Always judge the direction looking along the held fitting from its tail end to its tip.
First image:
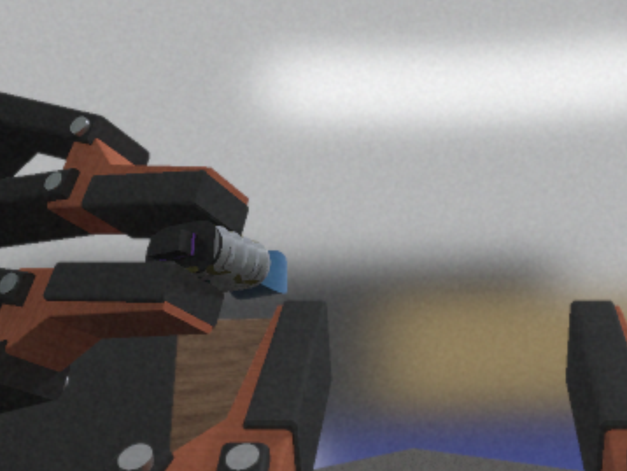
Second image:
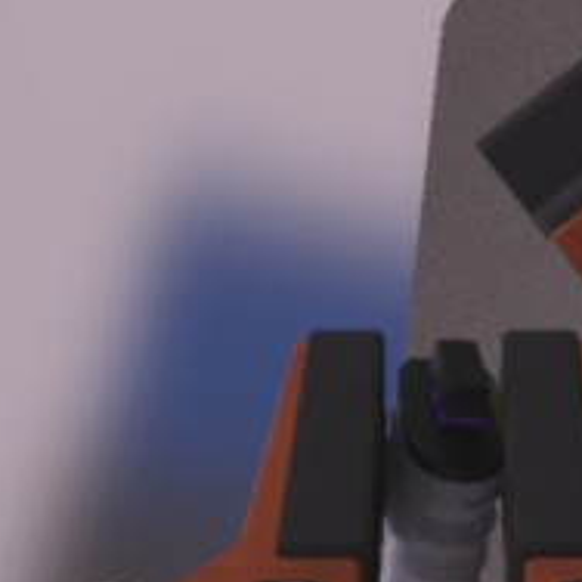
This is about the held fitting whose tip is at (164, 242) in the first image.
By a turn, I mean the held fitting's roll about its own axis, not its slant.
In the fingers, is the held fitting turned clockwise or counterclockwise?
clockwise
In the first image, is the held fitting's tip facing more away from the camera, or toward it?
toward
